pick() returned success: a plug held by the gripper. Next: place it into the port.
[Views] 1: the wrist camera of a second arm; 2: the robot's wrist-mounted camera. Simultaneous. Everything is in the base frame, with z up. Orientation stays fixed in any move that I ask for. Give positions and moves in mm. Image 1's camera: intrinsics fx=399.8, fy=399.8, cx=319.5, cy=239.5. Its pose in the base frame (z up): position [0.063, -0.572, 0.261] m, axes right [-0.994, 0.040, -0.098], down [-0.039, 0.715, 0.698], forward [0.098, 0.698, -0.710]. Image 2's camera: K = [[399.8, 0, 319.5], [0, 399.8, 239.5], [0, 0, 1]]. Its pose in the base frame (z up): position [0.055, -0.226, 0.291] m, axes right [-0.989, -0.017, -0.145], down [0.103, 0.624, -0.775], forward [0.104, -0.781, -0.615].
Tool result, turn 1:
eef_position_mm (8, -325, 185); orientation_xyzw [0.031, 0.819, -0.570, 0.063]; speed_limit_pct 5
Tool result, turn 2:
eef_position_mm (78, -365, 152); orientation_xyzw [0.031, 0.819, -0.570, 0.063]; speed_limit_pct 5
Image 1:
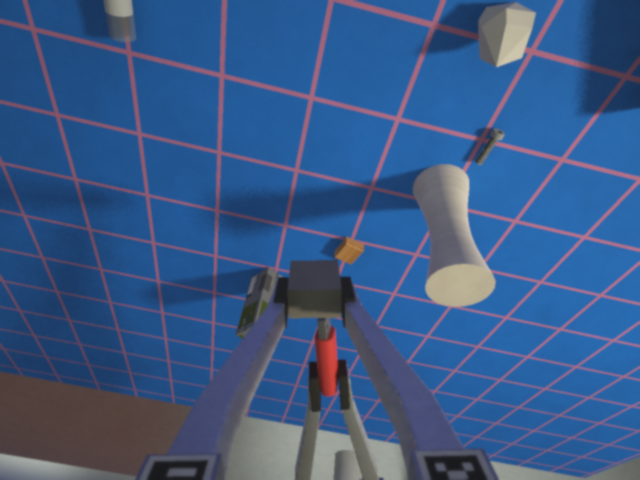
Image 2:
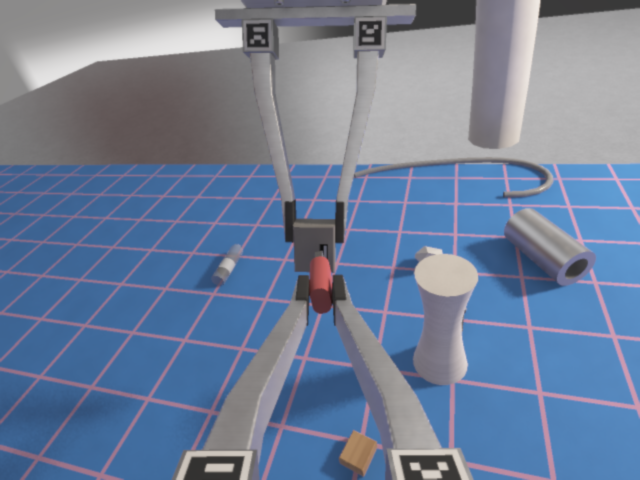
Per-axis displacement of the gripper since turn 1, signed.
(70, -40, -33)

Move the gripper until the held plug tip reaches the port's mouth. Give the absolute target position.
(77, -374, 149)

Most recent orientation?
[0.031, 0.819, -0.570, 0.063]
